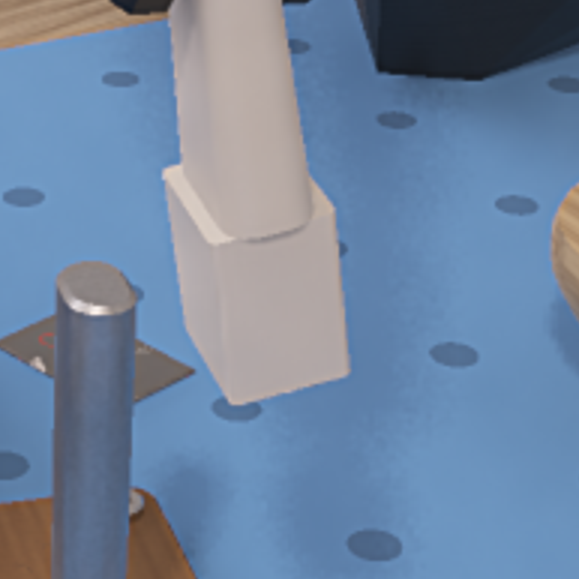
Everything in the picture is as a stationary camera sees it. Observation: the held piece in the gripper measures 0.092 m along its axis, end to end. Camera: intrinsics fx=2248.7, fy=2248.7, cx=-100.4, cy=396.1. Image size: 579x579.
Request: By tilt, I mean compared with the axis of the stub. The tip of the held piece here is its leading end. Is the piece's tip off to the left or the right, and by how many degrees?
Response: The right, 9°
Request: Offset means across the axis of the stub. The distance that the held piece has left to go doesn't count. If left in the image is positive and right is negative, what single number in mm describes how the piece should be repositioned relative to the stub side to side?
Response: +16.4 mm
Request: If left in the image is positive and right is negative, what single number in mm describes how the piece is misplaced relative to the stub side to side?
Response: -16.4 mm
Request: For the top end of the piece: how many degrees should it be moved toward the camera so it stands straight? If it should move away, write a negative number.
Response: -4°
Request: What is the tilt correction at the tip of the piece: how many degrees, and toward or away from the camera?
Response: 4° toward the camera
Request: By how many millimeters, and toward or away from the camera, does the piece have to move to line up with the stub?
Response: 18.0 mm away from the camera.
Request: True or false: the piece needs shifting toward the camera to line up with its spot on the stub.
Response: False
